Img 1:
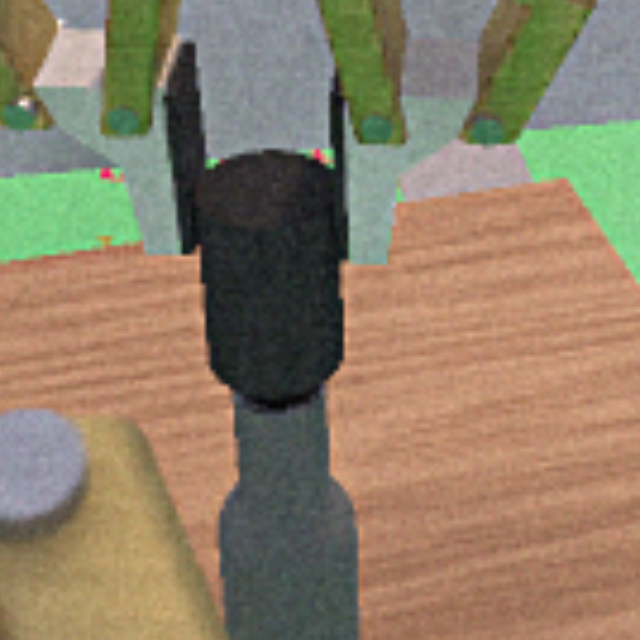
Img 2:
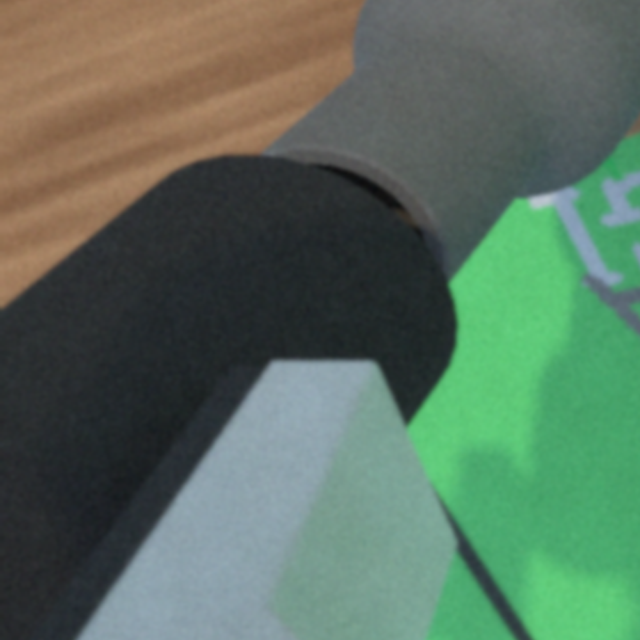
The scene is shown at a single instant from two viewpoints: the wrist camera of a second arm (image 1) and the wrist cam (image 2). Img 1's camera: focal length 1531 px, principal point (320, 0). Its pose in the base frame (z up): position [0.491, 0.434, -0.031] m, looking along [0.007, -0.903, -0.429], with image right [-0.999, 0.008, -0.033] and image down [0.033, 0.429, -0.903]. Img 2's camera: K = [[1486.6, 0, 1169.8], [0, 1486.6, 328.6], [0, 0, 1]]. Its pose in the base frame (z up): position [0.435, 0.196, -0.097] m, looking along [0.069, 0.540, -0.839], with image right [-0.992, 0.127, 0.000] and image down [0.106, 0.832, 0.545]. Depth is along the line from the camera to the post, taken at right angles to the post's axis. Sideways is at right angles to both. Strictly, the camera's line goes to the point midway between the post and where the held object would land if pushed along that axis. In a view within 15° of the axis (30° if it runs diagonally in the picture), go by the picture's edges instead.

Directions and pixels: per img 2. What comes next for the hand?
It's lined up and straight, so push it straight on.
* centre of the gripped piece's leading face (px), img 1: (276, 354)
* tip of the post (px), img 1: (279, 382)
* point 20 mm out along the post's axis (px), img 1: (273, 277)
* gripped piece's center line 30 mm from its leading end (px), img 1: (266, 189)
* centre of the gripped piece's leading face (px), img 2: (298, 292)
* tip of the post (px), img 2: (338, 240)
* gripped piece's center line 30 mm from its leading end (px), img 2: (12, 597)
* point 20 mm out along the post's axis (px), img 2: (183, 404)
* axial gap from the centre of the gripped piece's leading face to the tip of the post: 6.0 mm
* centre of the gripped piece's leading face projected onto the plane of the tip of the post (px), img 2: (340, 248)
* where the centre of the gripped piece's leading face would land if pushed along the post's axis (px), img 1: (277, 385)
